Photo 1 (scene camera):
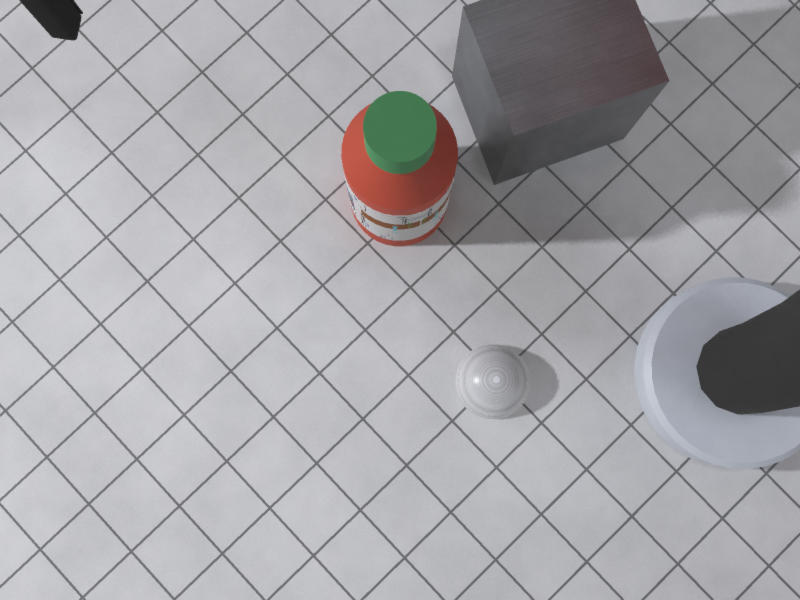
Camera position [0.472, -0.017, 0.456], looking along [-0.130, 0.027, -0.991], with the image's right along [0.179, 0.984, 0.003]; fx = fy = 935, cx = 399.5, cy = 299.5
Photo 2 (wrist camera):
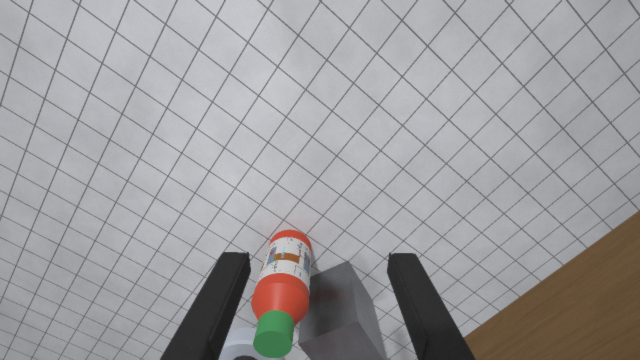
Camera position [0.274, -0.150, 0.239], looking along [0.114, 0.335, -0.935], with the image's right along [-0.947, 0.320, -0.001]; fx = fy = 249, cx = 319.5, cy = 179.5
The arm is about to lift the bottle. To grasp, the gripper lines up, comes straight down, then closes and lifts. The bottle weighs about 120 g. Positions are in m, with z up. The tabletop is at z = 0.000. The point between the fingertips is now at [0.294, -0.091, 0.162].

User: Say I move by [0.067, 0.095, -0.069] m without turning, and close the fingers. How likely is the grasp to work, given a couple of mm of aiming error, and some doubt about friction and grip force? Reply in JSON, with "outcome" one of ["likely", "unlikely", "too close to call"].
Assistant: {"outcome": "likely"}

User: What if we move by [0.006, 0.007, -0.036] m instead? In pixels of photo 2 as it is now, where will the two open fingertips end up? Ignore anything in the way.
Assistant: [264, 229] and [362, 230]

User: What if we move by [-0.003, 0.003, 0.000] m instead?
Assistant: [259, 265] and [396, 265]

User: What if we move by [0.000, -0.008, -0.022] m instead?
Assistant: [256, 215] and [371, 216]

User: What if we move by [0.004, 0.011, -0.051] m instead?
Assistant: [274, 219] and [363, 220]

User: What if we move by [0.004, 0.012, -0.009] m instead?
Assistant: [259, 270] and [379, 271]

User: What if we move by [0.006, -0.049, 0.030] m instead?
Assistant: [85, 181] and [343, 182]
